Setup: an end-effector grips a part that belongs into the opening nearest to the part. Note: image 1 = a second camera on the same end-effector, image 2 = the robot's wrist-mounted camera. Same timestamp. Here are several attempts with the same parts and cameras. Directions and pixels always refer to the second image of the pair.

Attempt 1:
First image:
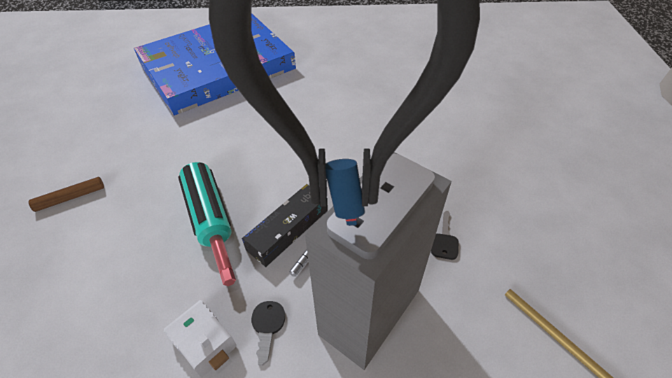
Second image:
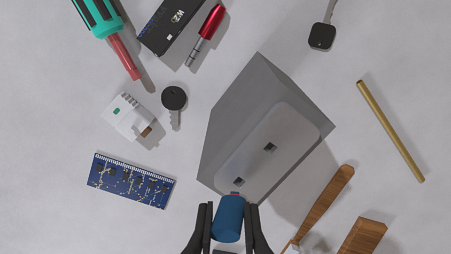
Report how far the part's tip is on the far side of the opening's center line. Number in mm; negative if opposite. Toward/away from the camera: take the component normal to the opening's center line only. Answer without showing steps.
4.0
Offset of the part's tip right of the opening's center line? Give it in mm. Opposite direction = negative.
-2.4
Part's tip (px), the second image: [235, 193]

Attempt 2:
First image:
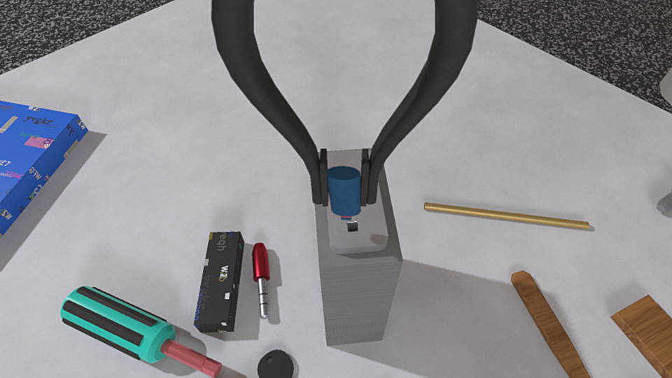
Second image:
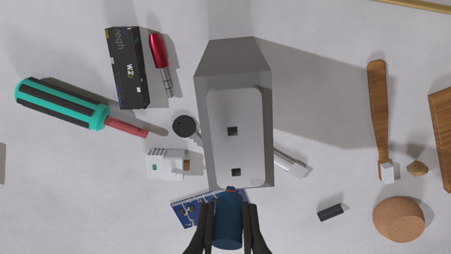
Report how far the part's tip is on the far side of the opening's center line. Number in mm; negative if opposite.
1.9
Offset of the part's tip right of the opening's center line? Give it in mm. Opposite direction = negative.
-3.2
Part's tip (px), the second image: [230, 188]

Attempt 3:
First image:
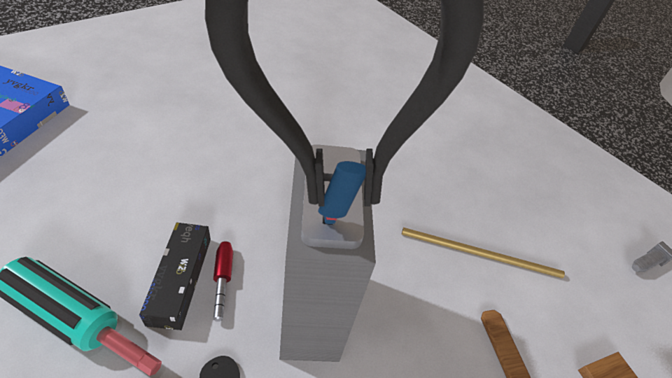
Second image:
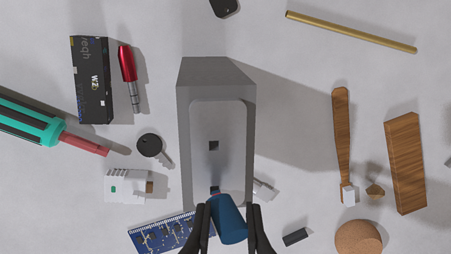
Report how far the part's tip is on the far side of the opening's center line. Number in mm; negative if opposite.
1.2
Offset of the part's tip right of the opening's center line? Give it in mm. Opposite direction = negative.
-0.2
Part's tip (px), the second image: [215, 192]

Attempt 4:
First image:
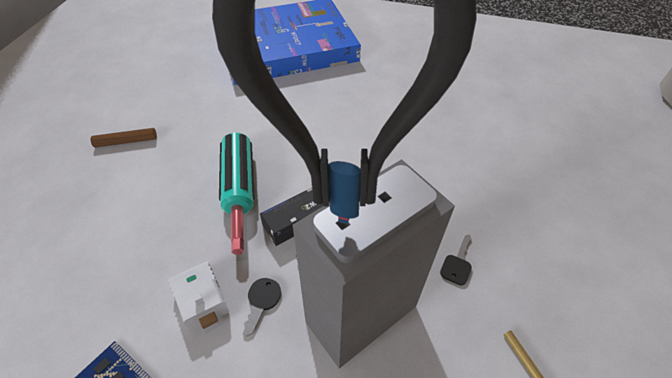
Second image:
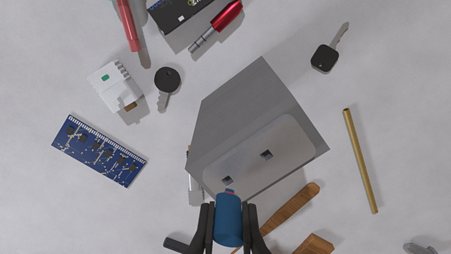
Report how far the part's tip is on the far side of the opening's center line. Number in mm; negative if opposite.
2.2
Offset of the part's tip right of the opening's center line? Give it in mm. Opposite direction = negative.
0.4
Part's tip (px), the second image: [228, 190]

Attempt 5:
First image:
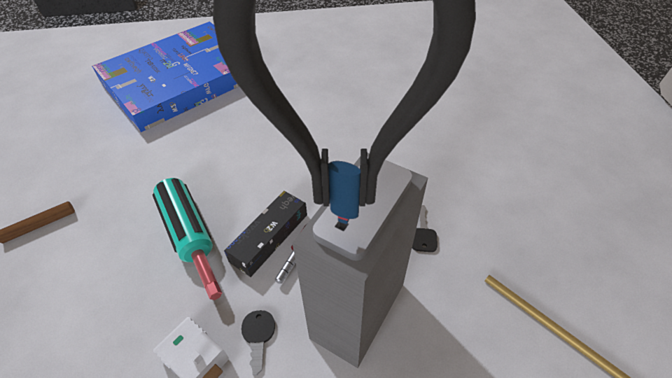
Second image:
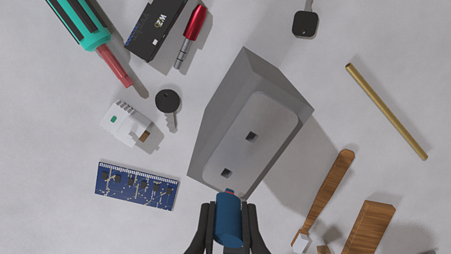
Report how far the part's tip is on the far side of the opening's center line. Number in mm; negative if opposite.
4.4
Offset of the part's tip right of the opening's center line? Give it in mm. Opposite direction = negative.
1.2
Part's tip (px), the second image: [228, 190]

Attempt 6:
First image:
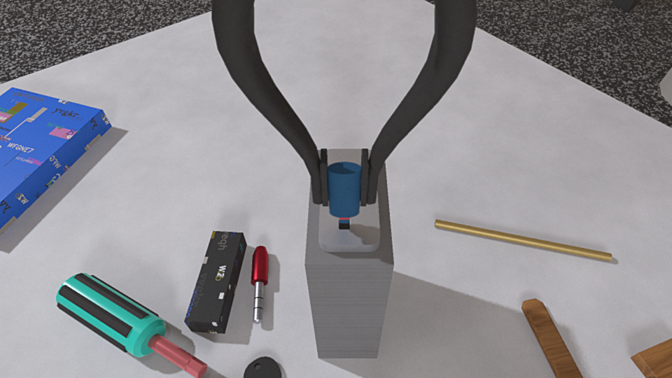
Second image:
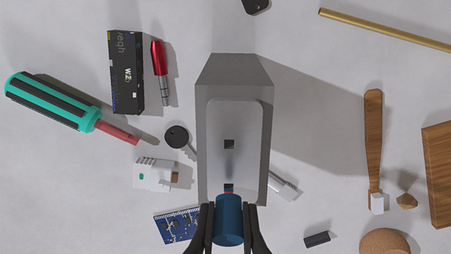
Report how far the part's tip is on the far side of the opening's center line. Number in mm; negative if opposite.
0.0
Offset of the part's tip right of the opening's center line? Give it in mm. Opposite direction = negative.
0.0
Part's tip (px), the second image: [228, 190]
